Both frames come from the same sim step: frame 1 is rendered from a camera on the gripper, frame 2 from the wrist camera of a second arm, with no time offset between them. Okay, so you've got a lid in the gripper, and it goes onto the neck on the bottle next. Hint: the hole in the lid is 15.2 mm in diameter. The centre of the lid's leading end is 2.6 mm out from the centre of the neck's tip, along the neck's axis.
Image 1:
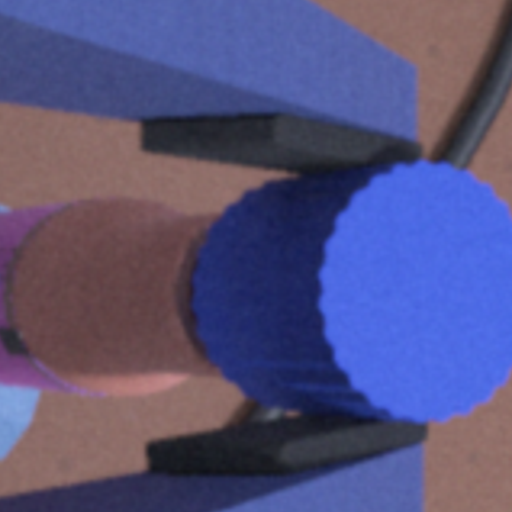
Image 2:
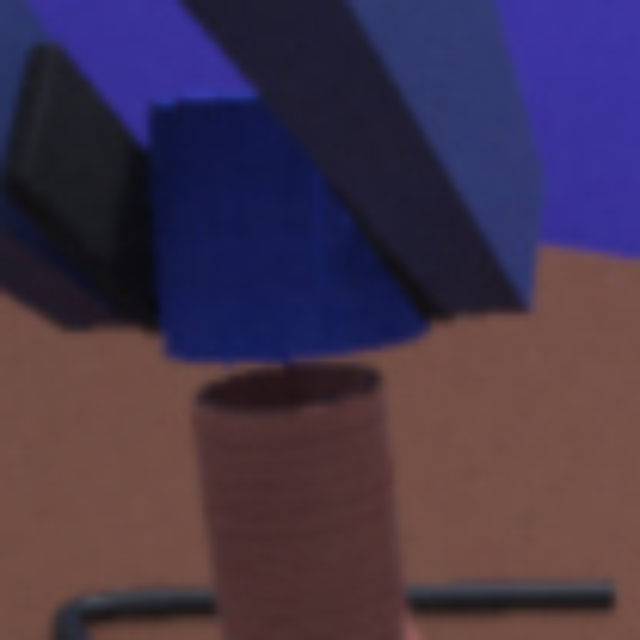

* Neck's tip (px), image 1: (255, 294)
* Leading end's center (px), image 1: (301, 294)
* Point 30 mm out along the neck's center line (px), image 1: (446, 291)
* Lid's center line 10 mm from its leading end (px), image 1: (370, 292)
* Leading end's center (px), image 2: (296, 341)
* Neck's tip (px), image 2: (286, 385)
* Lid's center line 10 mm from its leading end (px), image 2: (288, 205)
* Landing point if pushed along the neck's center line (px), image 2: (300, 375)
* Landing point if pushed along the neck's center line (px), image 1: (287, 294)
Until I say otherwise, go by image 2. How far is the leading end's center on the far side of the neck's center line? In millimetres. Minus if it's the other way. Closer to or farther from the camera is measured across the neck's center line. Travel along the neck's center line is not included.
2.7
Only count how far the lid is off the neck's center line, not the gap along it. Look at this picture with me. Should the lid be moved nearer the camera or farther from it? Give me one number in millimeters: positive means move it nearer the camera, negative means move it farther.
+2.7 mm
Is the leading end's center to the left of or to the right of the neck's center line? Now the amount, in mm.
Right, 1.1 mm
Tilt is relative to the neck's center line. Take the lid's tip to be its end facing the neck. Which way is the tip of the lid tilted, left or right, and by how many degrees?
Left, 2 degrees
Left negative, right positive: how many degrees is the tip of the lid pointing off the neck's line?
-2°
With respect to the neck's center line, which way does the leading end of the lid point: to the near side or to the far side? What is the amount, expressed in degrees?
Near side, 4 degrees
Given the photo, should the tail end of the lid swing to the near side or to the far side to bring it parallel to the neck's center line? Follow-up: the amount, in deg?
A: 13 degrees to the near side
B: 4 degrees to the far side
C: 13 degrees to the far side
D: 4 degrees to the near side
D
